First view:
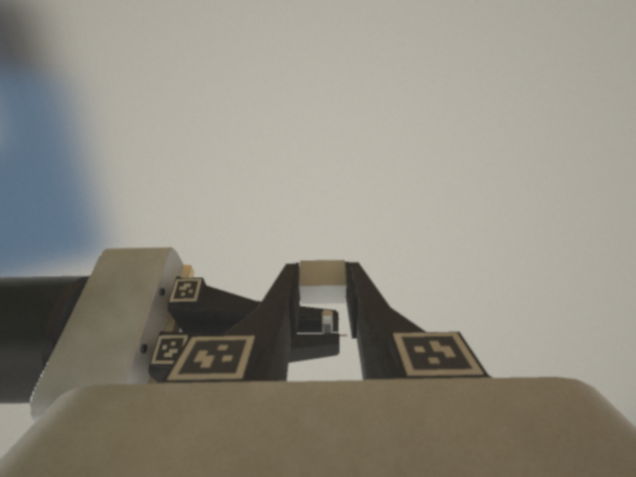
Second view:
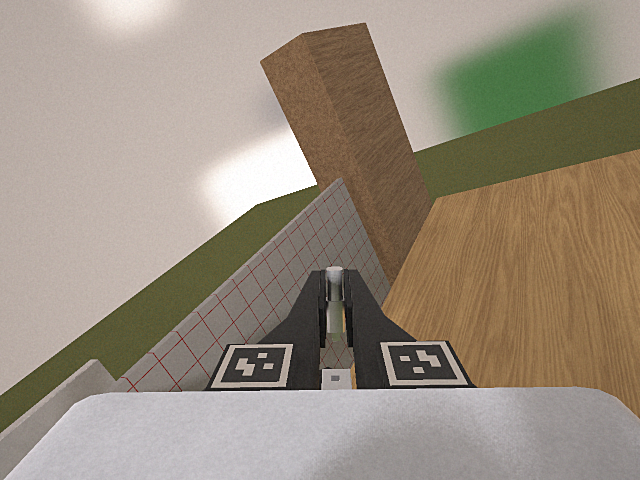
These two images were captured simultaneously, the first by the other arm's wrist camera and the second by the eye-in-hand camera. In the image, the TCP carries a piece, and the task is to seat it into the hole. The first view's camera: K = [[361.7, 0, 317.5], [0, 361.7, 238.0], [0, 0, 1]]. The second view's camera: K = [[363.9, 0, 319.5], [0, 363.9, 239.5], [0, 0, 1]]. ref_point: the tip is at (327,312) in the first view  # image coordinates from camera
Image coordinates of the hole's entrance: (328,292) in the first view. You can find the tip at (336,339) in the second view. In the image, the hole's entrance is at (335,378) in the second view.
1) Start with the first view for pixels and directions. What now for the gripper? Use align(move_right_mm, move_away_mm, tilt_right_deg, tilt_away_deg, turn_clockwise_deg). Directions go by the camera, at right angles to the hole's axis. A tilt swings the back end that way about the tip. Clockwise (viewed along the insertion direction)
align(0.8, -0.9, 0, 0, 2)
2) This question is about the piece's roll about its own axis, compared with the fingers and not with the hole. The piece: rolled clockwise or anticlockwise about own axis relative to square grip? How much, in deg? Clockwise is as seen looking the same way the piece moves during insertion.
Unclear from this view: somewhere between 25 degrees clockwise and 5 degrees anticlockwise. A closer look or another angle would help.
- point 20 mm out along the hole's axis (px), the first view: (328,312)
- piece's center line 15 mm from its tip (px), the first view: (327,325)
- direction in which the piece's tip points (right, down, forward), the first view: [-0.03, -0.65, -0.76]
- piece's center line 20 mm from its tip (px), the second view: (335,299)
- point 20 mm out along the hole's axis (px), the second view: (334,342)
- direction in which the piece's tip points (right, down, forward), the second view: [0.04, 0.96, 0.29]
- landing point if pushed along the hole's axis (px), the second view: (337,379)
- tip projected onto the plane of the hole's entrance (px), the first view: (327,290)
